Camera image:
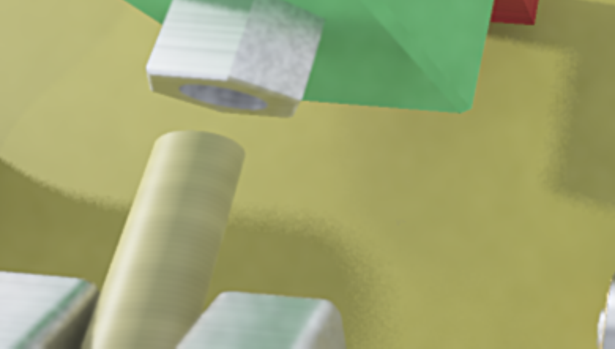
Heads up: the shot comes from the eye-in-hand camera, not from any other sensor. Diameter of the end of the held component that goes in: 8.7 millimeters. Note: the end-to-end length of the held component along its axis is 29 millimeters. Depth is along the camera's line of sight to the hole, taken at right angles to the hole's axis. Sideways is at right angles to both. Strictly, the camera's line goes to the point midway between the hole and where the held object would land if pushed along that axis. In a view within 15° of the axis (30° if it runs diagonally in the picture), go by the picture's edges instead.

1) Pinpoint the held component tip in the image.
(200, 150)
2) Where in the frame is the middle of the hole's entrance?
(224, 97)
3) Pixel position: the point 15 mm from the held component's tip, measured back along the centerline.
(157, 289)
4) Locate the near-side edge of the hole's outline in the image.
(227, 88)
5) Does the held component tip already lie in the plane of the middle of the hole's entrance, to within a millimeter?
no
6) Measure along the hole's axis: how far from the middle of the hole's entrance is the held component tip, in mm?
6.3 mm
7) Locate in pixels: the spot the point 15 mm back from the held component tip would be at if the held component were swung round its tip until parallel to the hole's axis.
(149, 298)
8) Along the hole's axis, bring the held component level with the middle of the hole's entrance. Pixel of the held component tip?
(220, 95)
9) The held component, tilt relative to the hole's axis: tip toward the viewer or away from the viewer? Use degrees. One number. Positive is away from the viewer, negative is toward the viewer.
18
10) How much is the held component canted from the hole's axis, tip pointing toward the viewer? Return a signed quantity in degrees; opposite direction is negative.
-18
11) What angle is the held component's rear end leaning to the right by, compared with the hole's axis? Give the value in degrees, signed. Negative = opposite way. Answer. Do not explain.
1
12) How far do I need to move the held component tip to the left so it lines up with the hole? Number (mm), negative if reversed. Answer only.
-0.4
